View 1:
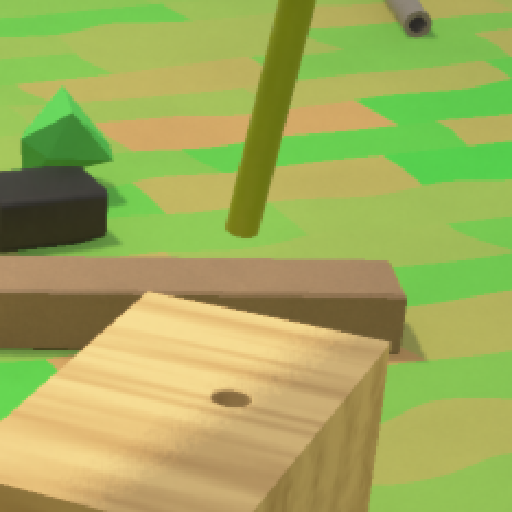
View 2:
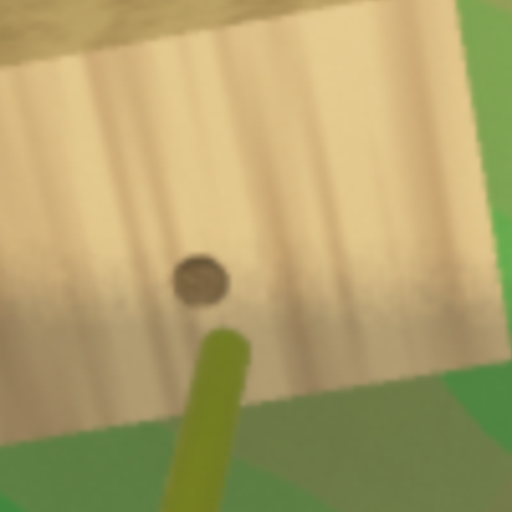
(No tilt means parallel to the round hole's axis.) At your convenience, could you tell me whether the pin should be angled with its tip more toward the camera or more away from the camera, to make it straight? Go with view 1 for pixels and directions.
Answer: Toward

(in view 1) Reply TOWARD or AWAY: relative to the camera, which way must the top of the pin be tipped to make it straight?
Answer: AWAY

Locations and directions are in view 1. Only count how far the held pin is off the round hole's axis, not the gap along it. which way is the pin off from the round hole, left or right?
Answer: left

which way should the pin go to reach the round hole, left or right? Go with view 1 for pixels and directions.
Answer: right

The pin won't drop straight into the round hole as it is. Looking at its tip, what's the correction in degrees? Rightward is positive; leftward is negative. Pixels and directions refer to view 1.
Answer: +7.0°

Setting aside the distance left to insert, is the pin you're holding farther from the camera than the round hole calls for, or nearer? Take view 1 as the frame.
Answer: Farther

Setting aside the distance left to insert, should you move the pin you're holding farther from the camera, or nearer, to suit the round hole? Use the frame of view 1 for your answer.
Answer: Nearer

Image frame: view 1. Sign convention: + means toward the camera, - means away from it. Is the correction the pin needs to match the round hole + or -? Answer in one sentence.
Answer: The correction is +.
